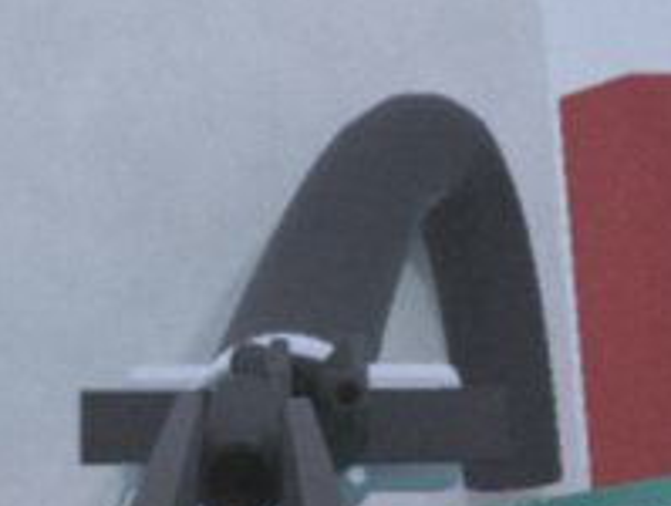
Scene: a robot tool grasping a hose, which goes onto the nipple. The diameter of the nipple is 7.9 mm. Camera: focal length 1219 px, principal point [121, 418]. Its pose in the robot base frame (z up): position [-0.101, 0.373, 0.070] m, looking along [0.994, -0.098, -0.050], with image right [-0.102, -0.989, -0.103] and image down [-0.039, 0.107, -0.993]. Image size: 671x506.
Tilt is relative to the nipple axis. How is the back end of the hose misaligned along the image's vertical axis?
Tilted down
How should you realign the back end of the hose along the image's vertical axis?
Tilt it up
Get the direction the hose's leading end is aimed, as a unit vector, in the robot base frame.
[0.96, -0.22, 0.16]
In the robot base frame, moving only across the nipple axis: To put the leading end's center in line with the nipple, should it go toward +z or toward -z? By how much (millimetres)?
-z, 2.3 mm
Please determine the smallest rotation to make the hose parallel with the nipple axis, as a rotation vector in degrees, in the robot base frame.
[-1, 5, 13]
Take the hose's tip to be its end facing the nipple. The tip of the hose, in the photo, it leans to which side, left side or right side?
right
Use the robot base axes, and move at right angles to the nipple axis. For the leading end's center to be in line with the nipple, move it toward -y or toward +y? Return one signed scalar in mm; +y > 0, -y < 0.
-22.2
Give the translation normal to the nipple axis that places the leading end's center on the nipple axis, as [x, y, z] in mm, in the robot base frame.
[0.2, -22.2, -2.3]
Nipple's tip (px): [346, 394]
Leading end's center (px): [243, 406]
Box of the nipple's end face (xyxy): [328, 376, 363, 411]
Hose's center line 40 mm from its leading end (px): [240, 477]
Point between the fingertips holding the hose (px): [240, 461]
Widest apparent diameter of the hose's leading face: 68 px
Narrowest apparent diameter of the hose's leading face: 66 px
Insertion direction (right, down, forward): [-0.11, -0.11, 0.99]
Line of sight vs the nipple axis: 18°
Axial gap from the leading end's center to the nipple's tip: 20.0 mm
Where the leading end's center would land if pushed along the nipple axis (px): [218, 394]
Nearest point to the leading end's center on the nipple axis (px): [383, 406]
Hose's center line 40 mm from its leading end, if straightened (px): [311, 441]
